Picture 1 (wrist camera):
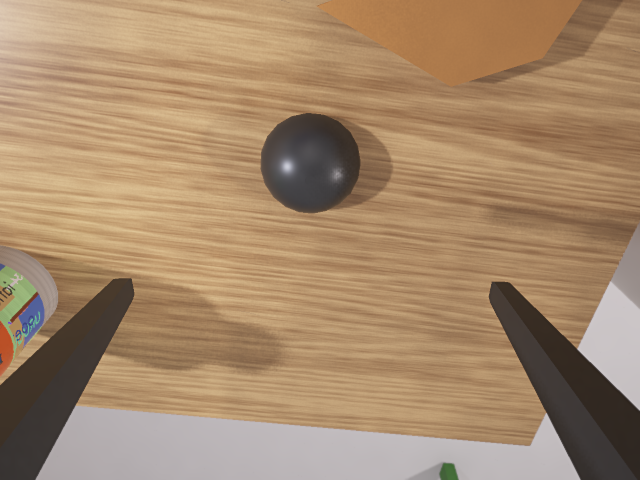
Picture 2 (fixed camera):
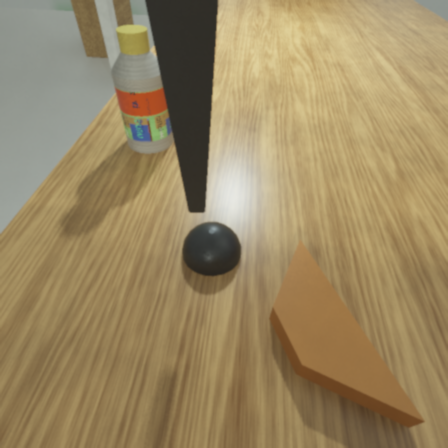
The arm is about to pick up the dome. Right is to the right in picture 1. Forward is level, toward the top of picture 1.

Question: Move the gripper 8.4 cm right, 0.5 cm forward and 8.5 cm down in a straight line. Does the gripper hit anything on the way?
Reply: No.
